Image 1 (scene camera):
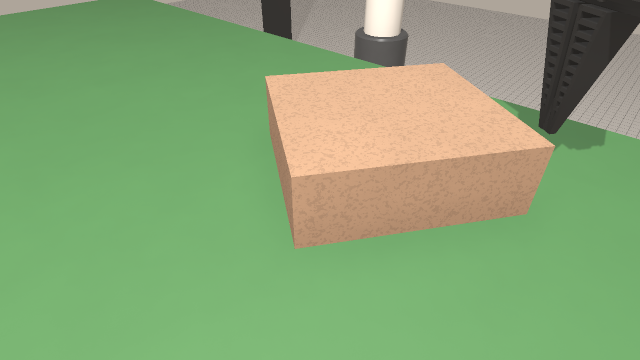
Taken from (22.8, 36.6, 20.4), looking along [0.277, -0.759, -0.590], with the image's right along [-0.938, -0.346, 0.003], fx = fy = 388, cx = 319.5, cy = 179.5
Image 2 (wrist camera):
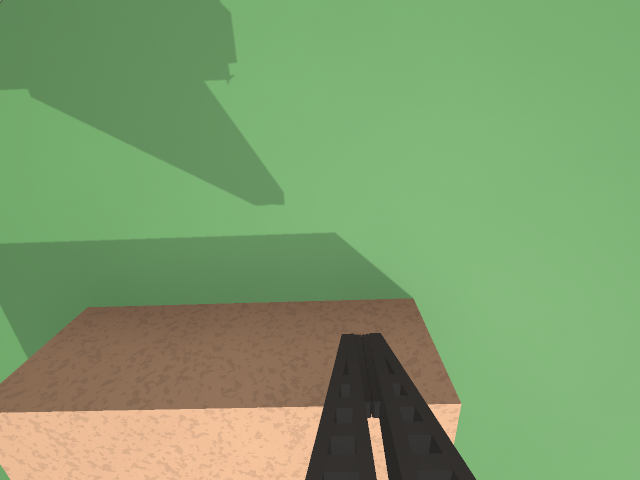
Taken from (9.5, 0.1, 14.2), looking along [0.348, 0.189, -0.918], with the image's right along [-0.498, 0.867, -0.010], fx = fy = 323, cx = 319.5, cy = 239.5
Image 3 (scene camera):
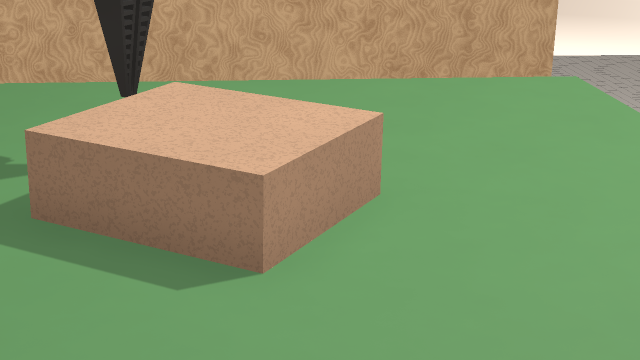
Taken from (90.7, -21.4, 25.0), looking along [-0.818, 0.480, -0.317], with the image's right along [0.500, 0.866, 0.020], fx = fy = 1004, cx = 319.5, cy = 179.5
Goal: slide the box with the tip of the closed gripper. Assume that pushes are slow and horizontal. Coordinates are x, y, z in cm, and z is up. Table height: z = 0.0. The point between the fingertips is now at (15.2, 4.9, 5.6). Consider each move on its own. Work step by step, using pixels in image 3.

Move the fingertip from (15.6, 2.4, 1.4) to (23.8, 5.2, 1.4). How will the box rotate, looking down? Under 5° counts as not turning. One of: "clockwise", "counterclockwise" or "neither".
Center of mass: (212, 163)
Path: (102, 150) to (174, 174)
The line of the push goes through the center of mass.
That leaves almost no lever to turn it.
Answer: neither

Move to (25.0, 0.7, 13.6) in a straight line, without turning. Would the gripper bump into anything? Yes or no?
Path of the gripper's tip: (128, 95) to (114, 18)
Height above the table: 5.6 cm to 13.6 cm
Nothing is in the way.
Answer: No

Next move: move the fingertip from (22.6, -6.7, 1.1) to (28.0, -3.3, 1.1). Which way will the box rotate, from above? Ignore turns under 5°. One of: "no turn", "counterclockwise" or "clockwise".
Center of mass: (212, 163)
Path: (8, 197) to (79, 213)
Looking along the push, its line passes 8.5 cm right of the center of mass.
Pushing on the right turns it counterclockwise.
Answer: counterclockwise

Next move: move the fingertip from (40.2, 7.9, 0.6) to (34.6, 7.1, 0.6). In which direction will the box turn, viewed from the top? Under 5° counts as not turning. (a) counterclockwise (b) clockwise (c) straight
Center of mass: (212, 163)
Path: (313, 253) to (262, 227)
Looking along the push, its line passes 0.4 cm left of the center of mass.
That leaves almost no lever to turn it.
Answer: c

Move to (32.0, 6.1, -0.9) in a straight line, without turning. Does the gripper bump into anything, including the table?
Path of the gripper's tip: (128, 95) to (232, 237)
Height above the table: 5.6 cm to -0.9 cm
After 2.1 cm, a finger hits the box at (149, 90).
Answer: Yes.
